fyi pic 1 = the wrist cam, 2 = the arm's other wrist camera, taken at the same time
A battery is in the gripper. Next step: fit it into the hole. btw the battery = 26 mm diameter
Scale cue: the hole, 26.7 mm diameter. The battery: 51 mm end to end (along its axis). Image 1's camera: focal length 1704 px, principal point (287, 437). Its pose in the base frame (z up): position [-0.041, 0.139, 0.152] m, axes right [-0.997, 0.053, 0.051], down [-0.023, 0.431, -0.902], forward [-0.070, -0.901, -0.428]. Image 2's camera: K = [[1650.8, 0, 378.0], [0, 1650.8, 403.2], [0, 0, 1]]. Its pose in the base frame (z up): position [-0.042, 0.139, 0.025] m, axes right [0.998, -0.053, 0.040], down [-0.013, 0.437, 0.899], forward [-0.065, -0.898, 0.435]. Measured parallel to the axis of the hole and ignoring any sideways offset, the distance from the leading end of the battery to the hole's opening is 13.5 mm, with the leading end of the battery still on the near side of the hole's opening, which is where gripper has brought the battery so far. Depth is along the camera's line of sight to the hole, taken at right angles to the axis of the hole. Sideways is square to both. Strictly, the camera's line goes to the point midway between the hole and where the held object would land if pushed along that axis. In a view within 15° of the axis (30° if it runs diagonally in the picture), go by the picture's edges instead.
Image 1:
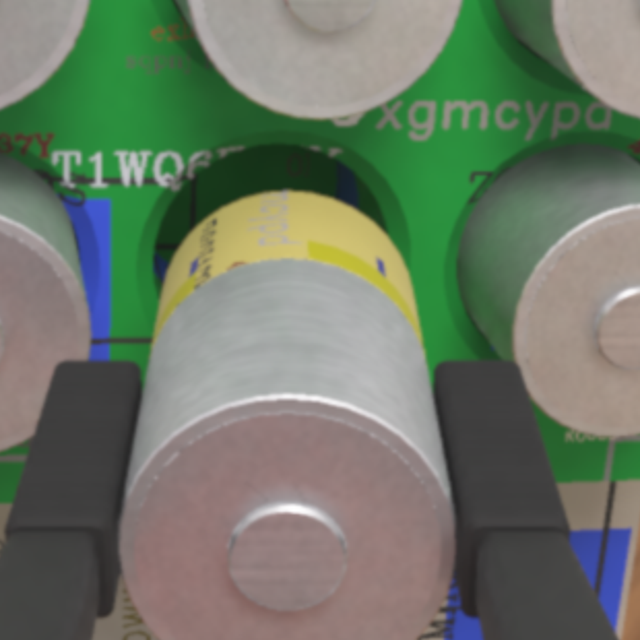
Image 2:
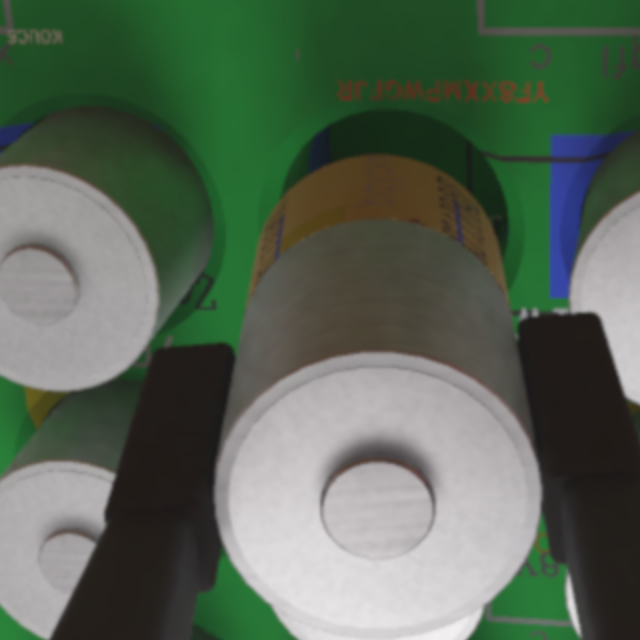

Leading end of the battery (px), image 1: (287, 312)
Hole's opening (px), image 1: (275, 266)
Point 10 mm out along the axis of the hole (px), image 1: (291, 299)
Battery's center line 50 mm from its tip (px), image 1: (287, 552)
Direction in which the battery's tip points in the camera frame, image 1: [0.00, -0.43, 0.90]
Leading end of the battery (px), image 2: (378, 272)
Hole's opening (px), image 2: (389, 228)
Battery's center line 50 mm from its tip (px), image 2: (377, 503)
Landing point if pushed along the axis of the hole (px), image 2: (399, 228)
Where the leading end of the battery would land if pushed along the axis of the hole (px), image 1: (265, 266)
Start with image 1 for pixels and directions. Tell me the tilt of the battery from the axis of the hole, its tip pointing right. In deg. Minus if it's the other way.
+9
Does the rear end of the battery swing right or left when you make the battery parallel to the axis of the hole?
Right
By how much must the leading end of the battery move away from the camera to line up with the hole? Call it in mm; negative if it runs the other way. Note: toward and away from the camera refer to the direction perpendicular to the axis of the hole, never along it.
+0.5
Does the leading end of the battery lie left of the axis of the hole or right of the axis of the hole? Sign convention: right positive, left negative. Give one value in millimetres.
-1.0
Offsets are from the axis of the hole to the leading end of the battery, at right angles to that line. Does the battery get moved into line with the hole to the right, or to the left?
right
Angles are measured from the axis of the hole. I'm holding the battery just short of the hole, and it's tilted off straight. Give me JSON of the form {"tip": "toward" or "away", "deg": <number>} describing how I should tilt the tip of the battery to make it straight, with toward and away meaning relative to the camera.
{"tip": "toward", "deg": 4}
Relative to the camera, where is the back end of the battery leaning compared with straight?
Toward the camera
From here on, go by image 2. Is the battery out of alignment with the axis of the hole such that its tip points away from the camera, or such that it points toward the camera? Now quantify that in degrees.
Away, 5°
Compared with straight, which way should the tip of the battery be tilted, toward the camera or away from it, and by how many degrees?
Toward the camera, 5°
